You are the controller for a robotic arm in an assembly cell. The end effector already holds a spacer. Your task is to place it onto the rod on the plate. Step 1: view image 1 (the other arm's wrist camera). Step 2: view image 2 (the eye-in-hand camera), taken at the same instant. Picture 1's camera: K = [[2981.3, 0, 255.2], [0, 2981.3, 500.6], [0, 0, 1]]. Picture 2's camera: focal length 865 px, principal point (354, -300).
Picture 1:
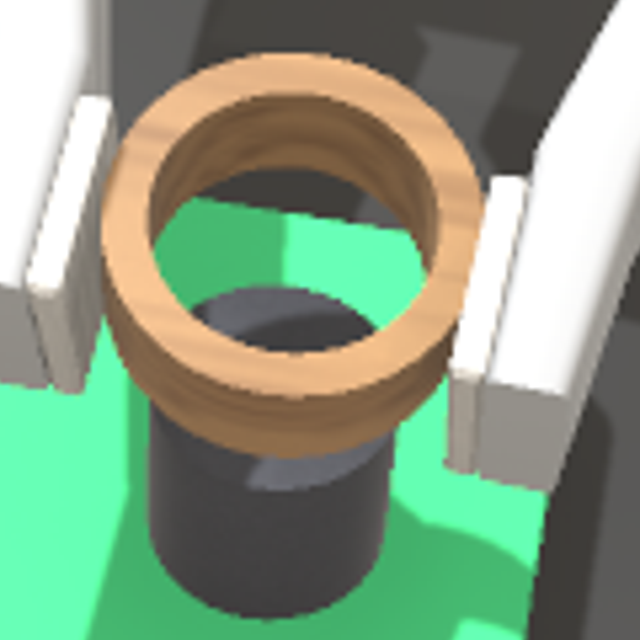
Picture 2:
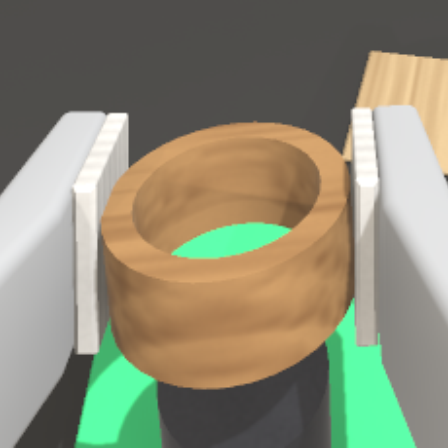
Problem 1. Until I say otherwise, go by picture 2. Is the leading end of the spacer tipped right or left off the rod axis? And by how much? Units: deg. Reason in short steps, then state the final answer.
Leading end at (235, 285)
10 mm back along its center line: (228, 195)
If it were straight, that would be at (230, 209)
The difference has a component of 1.9 px left
At about 9.91 px/mm, that's 1.9 / 9.91 = 0.2 mm
Its tail end leans asin(0.2 / 10) = 1° that way, so its leading end points right
Answer: right, 1°
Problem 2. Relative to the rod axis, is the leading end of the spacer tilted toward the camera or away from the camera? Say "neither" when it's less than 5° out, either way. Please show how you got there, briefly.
If it were straight, the spacer would be seen about 41° from end-on
It's seen about 53° from end-on
Its tail end leans 53 - 41 = 12° away from the camera, so its leading end points toward the camera
Answer: toward
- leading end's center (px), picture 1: (286, 290)
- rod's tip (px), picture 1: (276, 384)
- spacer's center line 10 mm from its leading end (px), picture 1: (293, 223)
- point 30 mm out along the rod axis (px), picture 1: (295, 108)
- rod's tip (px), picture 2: (243, 369)
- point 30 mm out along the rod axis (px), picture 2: (228, 140)
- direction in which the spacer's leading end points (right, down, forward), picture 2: [0.07, 0.99, 0.07]
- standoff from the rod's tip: 11.4 mm
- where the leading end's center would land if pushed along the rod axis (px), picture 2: (241, 367)
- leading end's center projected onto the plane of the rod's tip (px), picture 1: (279, 387)
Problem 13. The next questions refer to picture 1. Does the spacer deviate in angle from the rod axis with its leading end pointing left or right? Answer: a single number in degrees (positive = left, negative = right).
+1
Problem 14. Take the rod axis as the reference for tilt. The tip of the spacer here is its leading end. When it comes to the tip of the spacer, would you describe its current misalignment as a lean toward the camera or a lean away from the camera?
Away
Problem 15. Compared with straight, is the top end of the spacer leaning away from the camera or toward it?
Toward
